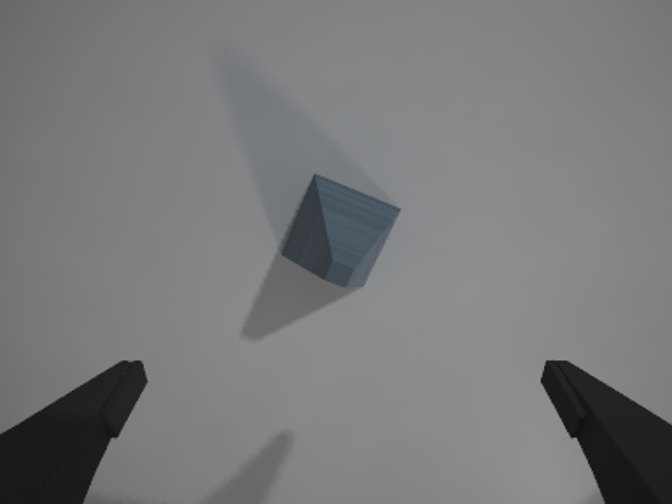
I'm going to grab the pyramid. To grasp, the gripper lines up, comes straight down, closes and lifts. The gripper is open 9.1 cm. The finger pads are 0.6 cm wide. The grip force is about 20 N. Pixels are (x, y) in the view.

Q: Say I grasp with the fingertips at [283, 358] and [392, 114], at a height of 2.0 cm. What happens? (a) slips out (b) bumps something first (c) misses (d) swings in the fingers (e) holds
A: e
